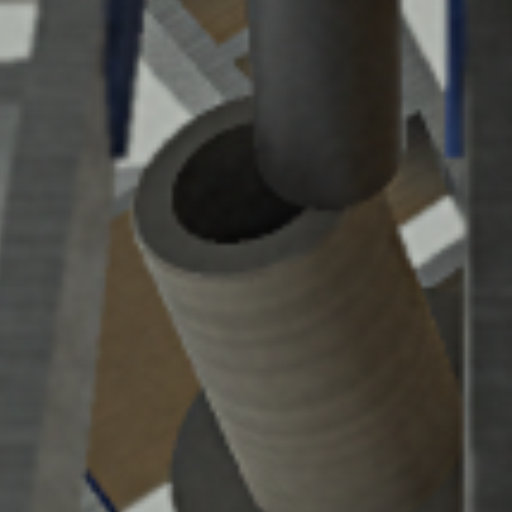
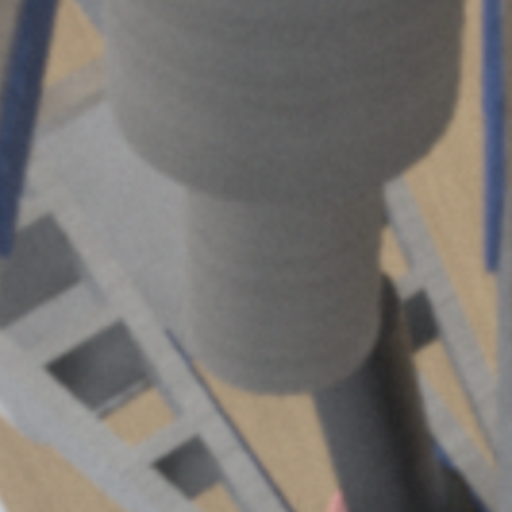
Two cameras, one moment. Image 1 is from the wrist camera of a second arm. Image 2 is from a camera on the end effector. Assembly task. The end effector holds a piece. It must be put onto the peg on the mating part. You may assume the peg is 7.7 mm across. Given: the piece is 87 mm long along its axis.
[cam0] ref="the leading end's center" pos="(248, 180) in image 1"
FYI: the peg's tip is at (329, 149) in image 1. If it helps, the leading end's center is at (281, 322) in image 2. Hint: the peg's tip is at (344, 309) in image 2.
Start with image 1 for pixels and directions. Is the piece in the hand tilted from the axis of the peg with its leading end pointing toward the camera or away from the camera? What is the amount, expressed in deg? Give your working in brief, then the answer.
Leading end at (248, 180)
20 mm back along its center line: (346, 417)
If it were straight, that would be at (261, 396)
The difference has a component of 34.8 px toward the camera
At about 15.53 px/mm, that's 34.8 / 15.53 = 2.2 mm
Its back end leans asin(2.2 / 20) = 6° that way, so its leading end points away from the camera
Answer: Away, 6 degrees
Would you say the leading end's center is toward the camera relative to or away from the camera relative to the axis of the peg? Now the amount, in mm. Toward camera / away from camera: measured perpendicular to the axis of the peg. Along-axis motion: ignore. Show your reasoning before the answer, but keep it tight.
Leading end at (248, 180), peg at (329, 149)
Gap along the axis ≈ 1.7 mm
Pushed straight on, it lands at (247, 160)
Its miss has a component of 5.9 px toward the camera
Scale that way ≈ 15.68 px/mm
Offset = 5.9 / 15.68 = 0.4 mm
Answer: Toward, 0.4 mm
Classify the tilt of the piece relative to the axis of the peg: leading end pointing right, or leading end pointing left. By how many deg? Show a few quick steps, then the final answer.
Leading end at (248, 180)
20 mm back along its center line: (346, 417)
If it were straight, that would be at (261, 396)
The difference has a component of 84.1 px right
At about 17.94 px/mm, that's 84.1 / 17.94 = 4.7 mm
Its back end leans asin(4.7 / 20) = 14° that way, so its leading end points left
Answer: Left, 14 degrees
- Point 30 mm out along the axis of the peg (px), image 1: (338, 464)
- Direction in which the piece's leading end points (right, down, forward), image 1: [-0.21, -0.78, -0.59]
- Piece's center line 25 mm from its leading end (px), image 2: (284, 38)
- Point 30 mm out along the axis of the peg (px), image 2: (273, 47)
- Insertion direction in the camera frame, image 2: [0.09, 0.65, 0.75]
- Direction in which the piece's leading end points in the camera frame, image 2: [-0.06, 0.80, 0.60]
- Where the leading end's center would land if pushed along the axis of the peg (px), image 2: (285, 335)
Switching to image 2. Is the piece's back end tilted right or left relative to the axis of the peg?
Right
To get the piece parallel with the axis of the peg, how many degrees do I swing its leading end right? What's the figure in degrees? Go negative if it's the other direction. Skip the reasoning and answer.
12
